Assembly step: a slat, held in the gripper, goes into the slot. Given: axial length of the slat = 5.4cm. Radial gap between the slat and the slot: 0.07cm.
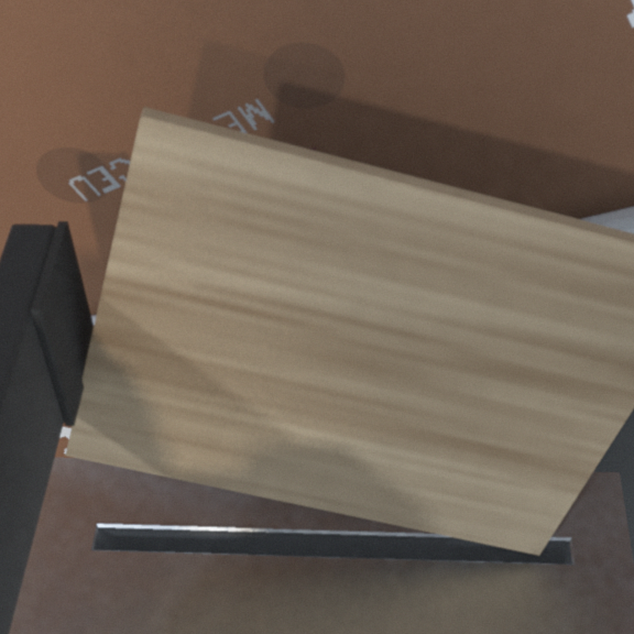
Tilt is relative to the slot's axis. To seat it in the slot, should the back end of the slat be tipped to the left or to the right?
left
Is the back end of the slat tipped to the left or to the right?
right
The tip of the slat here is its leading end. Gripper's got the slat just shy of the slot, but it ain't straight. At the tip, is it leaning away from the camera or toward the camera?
Toward
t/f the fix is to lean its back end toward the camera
true
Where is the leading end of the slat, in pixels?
(309, 501)
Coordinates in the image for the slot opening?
(331, 544)
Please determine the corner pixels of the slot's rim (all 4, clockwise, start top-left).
(98, 525), (569, 539), (572, 563), (93, 548)
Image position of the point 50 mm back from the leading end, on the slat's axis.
(431, 218)
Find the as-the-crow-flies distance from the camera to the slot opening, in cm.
17.0 cm
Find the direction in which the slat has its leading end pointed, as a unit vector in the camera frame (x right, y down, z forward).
[-0.28, 0.76, 0.58]
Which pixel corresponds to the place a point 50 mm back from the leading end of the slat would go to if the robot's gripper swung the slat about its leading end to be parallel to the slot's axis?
(294, 240)
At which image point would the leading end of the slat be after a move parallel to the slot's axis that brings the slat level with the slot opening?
(312, 544)
